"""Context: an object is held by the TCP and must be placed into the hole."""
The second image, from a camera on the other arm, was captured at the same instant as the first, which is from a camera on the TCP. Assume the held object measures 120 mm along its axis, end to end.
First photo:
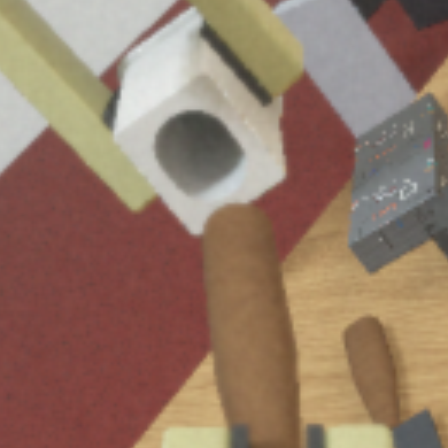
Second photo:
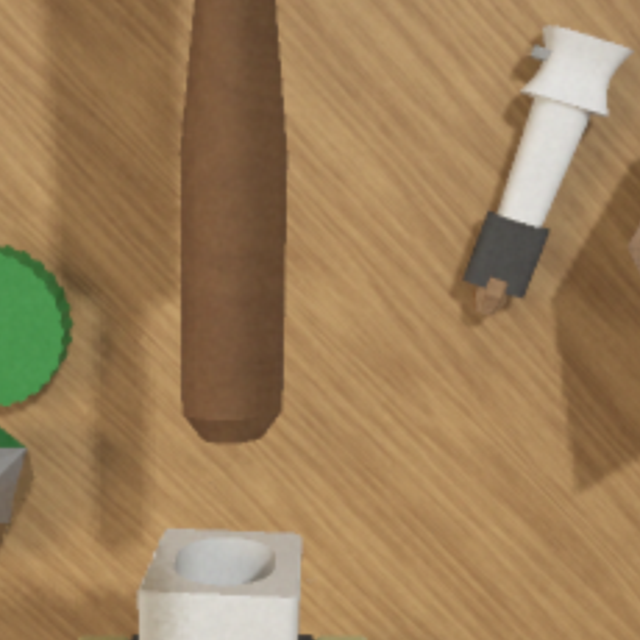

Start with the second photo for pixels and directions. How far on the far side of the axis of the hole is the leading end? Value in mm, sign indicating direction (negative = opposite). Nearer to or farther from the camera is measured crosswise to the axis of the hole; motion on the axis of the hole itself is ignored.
10

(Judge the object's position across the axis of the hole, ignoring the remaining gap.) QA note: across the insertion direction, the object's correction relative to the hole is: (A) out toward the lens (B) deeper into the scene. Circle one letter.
A

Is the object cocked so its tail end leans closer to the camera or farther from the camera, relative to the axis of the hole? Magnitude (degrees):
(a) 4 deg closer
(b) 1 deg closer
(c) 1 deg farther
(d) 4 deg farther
d

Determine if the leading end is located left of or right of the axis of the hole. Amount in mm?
1 mm right

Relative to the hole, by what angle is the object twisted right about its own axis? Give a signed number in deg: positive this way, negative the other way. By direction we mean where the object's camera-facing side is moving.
-35
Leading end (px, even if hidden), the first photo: [236, 233]
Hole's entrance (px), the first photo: [200, 156]
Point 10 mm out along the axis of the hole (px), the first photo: [200, 178]
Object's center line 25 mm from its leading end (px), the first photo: [247, 309]
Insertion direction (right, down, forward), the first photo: [-0.05, -0.46, 0.89]
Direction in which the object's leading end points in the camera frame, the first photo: [-0.10, -0.50, 0.86]
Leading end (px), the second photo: [232, 438]
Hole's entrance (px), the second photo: [225, 560]
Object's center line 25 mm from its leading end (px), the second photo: [233, 265]
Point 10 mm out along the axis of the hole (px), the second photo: [226, 493]
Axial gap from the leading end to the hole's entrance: 15 mm
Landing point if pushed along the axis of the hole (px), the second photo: [231, 535]
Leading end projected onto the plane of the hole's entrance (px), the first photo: [234, 197]
